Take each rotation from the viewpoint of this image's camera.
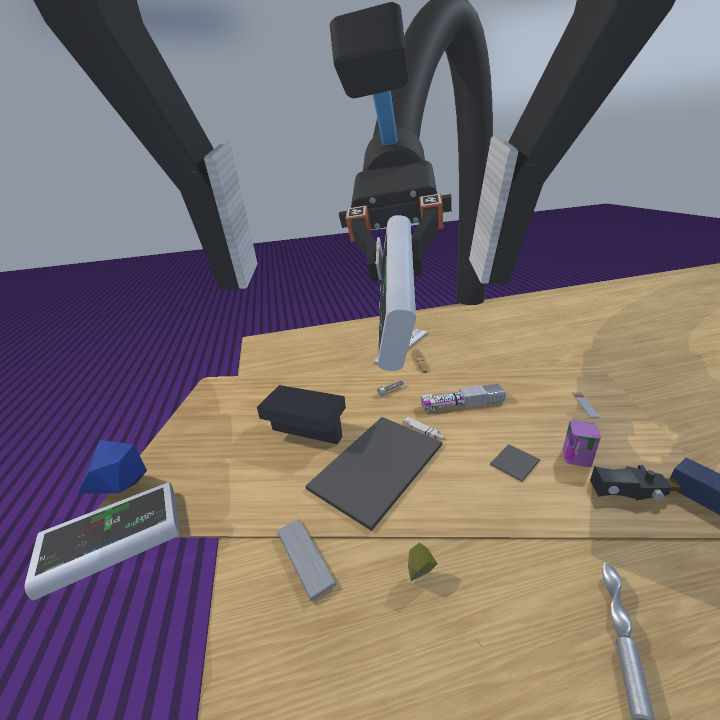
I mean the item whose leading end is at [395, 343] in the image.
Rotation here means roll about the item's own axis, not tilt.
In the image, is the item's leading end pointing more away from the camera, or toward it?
Toward

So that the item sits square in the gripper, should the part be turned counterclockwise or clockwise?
Counterclockwise

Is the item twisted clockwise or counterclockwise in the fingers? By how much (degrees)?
Clockwise, 15.6°
